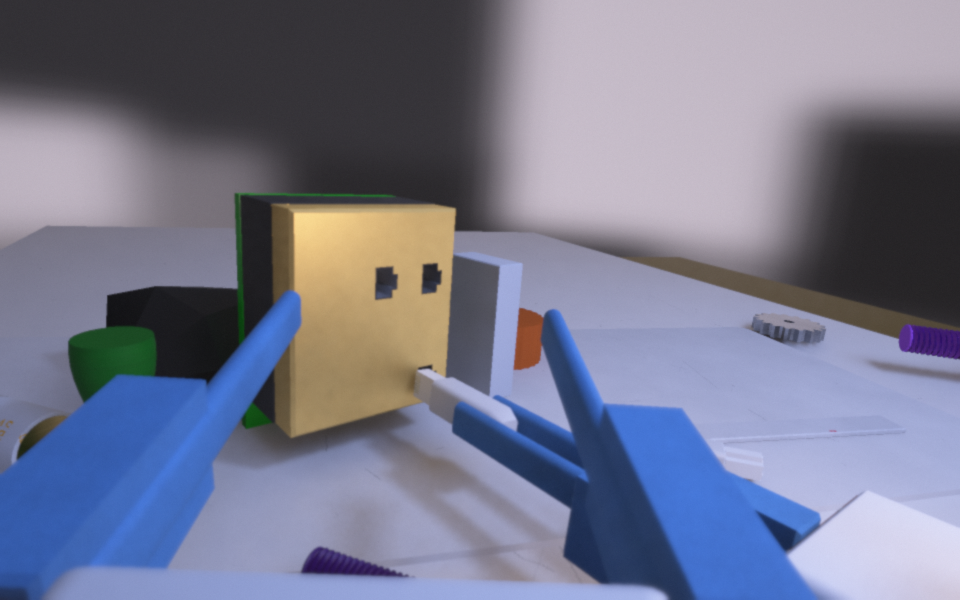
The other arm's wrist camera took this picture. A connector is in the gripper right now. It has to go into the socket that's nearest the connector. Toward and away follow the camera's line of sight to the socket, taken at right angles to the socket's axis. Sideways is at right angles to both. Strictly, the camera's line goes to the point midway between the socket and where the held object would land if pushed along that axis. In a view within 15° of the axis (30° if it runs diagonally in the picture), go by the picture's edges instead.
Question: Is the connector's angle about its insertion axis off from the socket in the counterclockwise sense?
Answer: No.
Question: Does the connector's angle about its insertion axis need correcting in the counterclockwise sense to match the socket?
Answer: Yes.
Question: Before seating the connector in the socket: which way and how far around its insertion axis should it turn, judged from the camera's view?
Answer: counterclockwise 5°
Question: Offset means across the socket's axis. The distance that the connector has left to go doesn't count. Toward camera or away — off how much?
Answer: 2.8 mm toward the camera.
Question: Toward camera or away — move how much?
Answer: 2.8 mm away from the camera.
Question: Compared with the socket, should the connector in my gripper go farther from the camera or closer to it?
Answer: It should go farther from the camera.
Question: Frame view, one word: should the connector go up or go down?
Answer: up
